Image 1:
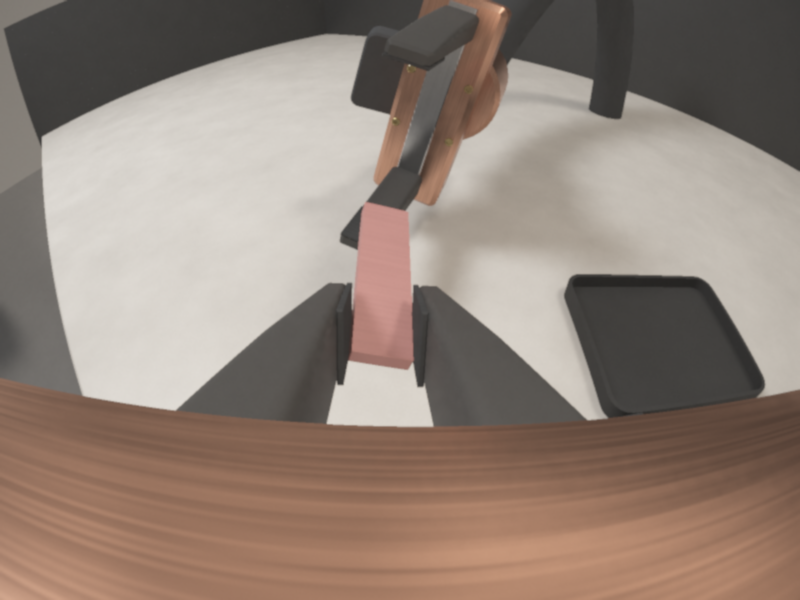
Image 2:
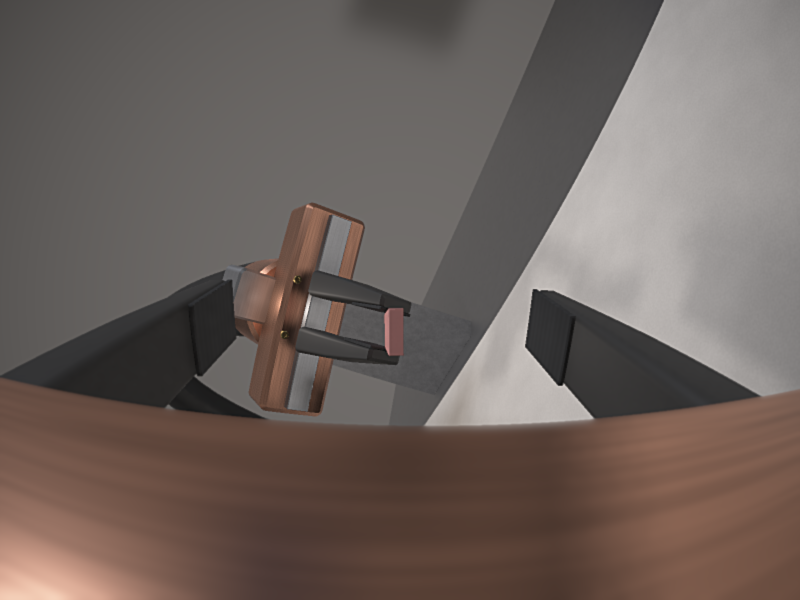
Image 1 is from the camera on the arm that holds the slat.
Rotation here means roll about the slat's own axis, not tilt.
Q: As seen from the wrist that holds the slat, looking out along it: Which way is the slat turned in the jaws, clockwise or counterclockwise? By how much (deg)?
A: Clockwise, 13.5 degrees
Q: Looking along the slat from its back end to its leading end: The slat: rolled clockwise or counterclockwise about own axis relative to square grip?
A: Clockwise
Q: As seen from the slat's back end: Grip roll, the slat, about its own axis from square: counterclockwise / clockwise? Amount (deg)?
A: Clockwise, 13.5 degrees
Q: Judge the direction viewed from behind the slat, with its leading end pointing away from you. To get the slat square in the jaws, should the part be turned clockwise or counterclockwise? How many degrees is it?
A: Counterclockwise, 13.5 degrees
